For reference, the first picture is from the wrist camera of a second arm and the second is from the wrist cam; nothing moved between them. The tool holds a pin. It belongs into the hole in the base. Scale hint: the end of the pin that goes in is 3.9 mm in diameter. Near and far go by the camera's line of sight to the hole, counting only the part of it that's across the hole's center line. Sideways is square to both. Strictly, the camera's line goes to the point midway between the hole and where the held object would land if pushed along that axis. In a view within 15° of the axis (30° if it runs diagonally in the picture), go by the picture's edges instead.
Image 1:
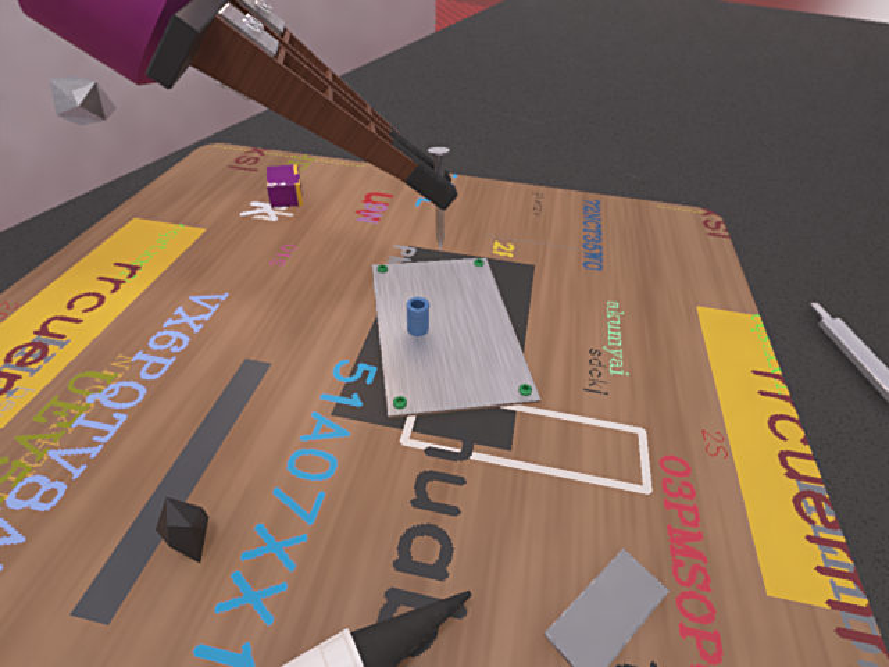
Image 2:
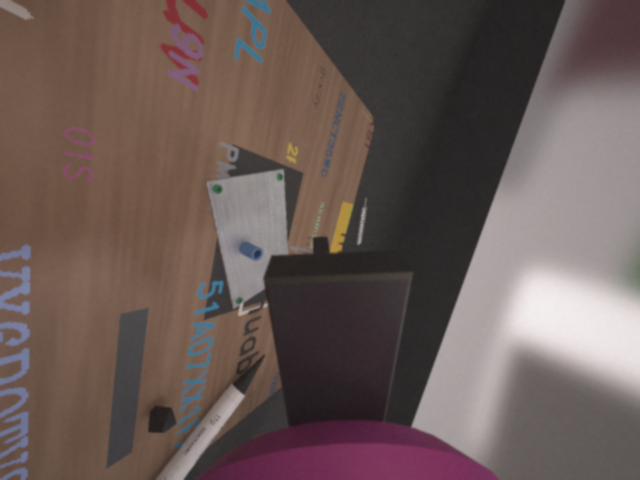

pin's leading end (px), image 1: [440, 250]
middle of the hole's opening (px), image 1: [418, 303]
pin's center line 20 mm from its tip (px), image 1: [439, 206]
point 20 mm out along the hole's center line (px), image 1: [418, 267]
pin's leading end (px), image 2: [289, 247]
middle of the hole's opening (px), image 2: [257, 254]
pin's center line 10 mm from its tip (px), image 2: [299, 250]
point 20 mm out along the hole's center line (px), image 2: [276, 264]
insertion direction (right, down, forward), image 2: [-0.80, -0.29, 0.53]
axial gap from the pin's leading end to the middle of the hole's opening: 22.2 mm
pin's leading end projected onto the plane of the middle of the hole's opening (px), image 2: [268, 238]
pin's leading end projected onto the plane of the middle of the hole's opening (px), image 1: [438, 289]
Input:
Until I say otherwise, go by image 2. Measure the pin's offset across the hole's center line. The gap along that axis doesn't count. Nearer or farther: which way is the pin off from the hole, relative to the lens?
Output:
Farther
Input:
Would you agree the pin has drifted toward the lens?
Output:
No
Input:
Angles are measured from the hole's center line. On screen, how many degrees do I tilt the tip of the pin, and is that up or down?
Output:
5.2°, up
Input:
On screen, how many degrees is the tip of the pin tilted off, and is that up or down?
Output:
5.2°, down
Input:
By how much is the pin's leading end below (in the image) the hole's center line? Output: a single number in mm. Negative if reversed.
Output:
-14.3
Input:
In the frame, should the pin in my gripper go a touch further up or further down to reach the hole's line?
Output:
down
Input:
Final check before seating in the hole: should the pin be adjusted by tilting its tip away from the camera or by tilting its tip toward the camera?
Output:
It should be adjusted by tilting its tip 7.0° toward the camera.
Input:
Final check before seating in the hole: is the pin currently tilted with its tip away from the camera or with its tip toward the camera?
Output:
It is tilted with its tip 7.0° away from the camera.
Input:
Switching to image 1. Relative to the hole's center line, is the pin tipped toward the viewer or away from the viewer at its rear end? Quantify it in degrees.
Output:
8.2° away
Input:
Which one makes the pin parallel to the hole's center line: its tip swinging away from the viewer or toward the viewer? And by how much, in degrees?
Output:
8.2° away
